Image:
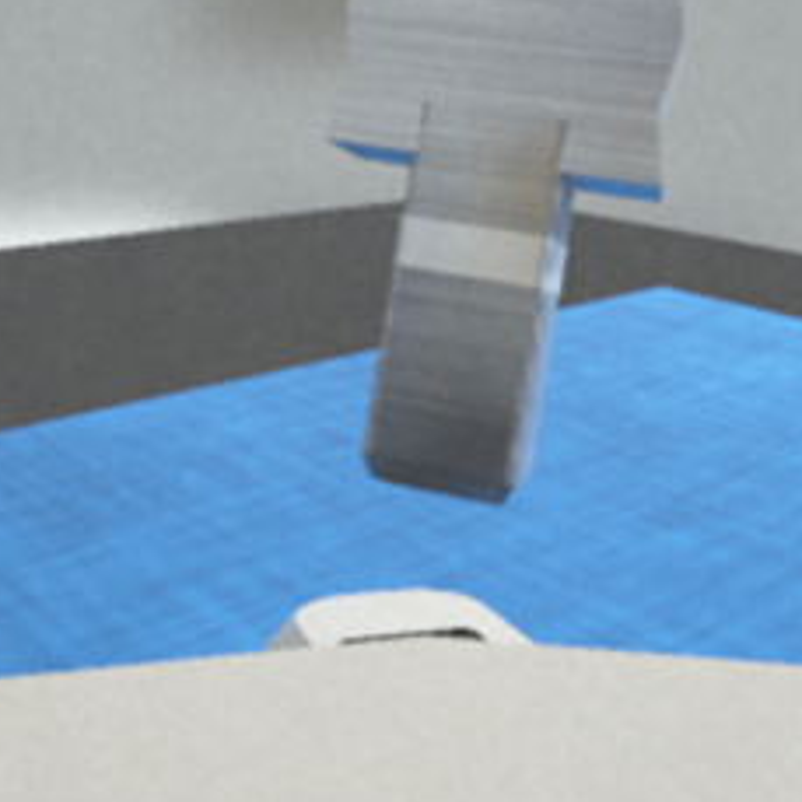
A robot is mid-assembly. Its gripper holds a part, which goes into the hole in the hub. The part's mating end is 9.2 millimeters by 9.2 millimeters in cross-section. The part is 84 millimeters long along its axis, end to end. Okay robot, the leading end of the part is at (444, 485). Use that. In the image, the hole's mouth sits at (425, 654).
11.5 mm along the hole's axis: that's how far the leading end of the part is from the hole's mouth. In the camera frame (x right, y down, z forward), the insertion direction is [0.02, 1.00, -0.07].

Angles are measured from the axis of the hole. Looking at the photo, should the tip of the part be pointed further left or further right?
It should be pointed further right.
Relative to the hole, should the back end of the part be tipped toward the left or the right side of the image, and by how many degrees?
Toward the left side, 11 degrees
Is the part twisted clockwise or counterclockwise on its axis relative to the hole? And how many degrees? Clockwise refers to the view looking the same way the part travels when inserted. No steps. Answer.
Clockwise, 29°
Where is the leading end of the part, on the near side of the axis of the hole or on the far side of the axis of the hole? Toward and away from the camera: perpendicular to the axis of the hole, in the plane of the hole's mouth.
Near side
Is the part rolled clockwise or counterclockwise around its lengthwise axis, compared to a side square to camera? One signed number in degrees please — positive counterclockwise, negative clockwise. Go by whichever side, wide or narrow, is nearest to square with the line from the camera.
-9
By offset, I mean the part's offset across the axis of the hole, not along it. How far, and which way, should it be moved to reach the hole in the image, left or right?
1.5 mm left
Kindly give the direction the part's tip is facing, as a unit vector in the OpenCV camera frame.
[-0.17, 0.98, -0.09]
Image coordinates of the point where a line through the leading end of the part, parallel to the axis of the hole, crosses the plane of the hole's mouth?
(449, 680)
